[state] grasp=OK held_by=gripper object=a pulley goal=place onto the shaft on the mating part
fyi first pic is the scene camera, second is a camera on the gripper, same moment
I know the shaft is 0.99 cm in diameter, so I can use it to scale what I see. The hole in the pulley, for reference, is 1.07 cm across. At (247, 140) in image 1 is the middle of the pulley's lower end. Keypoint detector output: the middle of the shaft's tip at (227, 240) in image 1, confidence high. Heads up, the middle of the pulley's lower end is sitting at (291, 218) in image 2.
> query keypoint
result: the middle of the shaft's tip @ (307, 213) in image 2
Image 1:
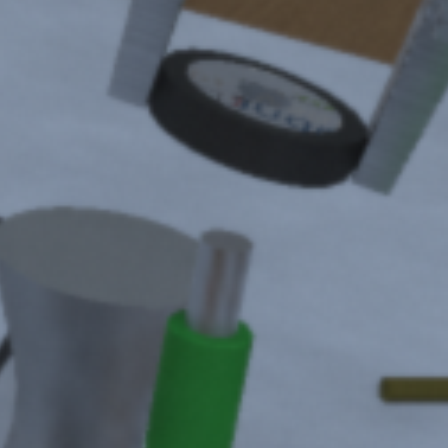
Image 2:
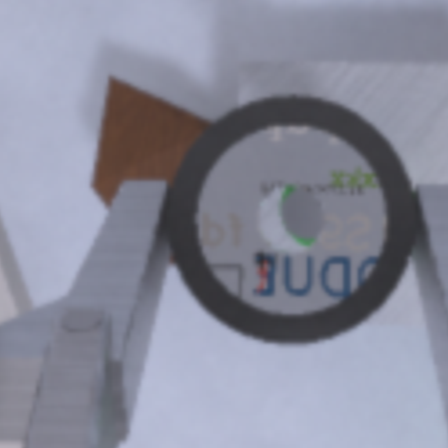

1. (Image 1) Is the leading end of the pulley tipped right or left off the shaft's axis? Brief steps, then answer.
Leading end at (247, 140)
10 mm back along its center line: (266, 91)
If it were straight, that would be at (257, 89)
The difference has a component of 8.6 px right
At about 5.53 px/mm, that's 8.6 / 5.53 = 1.6 mm
Its rear end leans asin(1.6 / 10) = 9° that way, so its leading end points left
Final answer: Left
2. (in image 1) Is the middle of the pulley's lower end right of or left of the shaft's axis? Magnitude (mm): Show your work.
Leading end at (247, 140), shaft at (227, 240)
Gap along the axis ≈ 20.1 mm
Pushed straight on, it lands at (228, 240)
Its miss has a component of 1.6 px right
Scale that way ≈ 5.45 px/mm
Offset = 1.6 / 5.45 = 0.3 mm
Final answer: Right, 0.3 mm
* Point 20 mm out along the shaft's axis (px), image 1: (246, 140)
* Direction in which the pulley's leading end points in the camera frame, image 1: [-0.30, 0.91, 0.29]
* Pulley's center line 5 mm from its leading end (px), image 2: (291, 219)
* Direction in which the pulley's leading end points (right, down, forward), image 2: [-0.01, 0.00, 1.00]
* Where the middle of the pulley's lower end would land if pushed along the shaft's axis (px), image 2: (308, 212)
